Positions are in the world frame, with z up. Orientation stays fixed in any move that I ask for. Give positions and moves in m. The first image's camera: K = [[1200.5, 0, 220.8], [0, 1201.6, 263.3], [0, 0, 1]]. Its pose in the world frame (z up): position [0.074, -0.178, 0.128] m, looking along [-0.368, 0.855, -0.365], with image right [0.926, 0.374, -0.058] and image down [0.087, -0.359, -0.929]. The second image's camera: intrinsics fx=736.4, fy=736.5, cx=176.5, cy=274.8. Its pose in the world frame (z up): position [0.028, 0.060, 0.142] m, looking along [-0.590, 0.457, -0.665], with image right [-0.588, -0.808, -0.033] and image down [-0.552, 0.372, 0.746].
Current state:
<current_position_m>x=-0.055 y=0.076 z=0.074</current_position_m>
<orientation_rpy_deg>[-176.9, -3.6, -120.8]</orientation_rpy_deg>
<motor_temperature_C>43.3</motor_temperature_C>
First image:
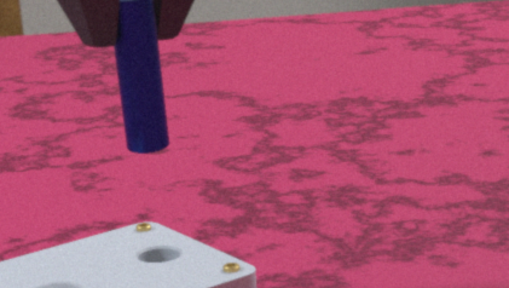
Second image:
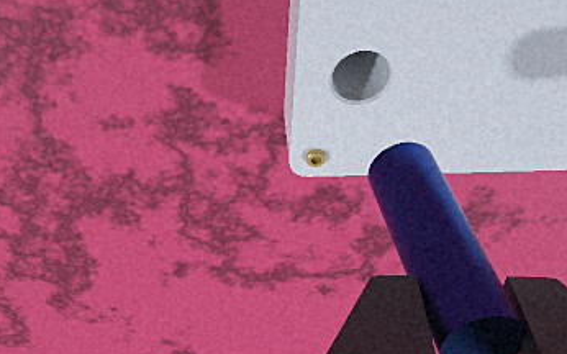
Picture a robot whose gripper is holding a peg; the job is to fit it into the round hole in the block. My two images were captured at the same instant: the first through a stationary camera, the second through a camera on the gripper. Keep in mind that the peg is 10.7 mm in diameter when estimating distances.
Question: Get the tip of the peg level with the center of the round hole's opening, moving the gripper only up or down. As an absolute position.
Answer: x=-0.055 y=0.076 z=0.044
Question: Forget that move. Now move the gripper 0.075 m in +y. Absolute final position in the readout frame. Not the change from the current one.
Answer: x=-0.055 y=0.151 z=0.074
